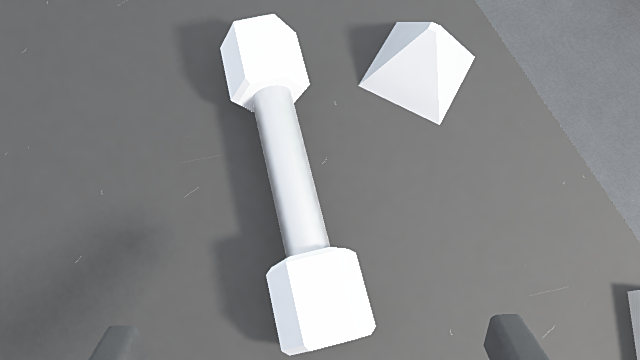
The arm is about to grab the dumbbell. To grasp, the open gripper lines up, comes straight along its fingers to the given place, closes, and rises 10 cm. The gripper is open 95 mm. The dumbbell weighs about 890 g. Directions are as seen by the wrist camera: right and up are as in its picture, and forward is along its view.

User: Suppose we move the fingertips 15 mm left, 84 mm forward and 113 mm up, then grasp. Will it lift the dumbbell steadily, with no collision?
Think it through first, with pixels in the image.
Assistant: Open fingertips: [181, 32] and [386, 28]
Their height above the table: 86 mm
Way in: clear.
Between the pads: nothing. They close 60 mm short of it.
Answer: No

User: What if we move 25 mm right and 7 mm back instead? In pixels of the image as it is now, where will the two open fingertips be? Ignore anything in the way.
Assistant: [230, 352] and [593, 341]
